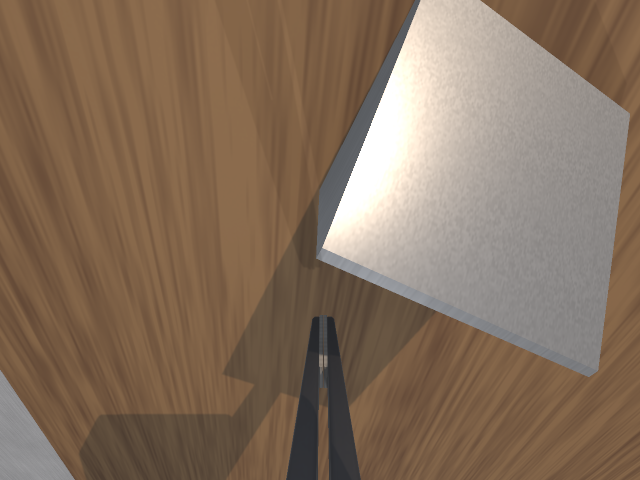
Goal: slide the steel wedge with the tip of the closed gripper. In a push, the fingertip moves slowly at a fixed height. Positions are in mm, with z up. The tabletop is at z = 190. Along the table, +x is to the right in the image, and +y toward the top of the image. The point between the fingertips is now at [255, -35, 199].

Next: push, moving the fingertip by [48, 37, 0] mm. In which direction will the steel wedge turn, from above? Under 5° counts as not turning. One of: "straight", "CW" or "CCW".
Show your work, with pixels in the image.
The push goes from [323, 324] to [506, 220].
In the image, it goes mostly right.
The center of mass is at [465, 191]. Projected to the push's height, it's at [456, 187].
The push's line passes below the center of mass.
Pushing right, below the center of mass, turns it counterclockwise.
Answer: CCW

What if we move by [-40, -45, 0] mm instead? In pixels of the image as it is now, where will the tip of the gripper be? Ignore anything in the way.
[225, 405]

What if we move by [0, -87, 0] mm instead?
[322, 458]

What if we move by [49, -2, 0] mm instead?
[469, 330]

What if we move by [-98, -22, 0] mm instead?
[62, 367]
